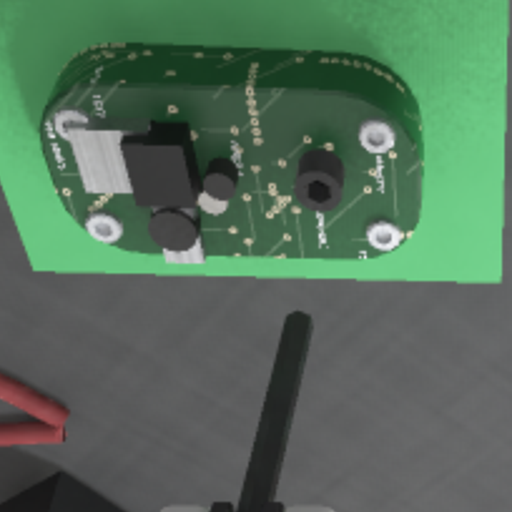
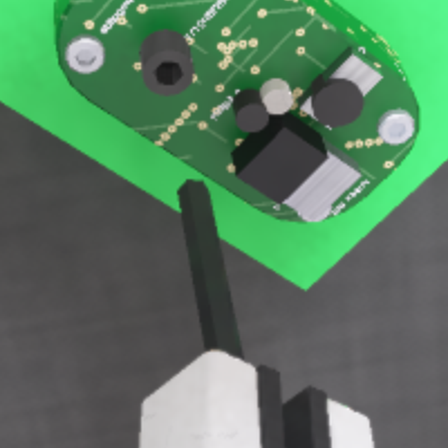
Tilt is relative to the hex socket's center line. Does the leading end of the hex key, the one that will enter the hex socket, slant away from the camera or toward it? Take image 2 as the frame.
toward
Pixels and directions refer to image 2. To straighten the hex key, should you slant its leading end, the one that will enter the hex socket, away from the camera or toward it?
away
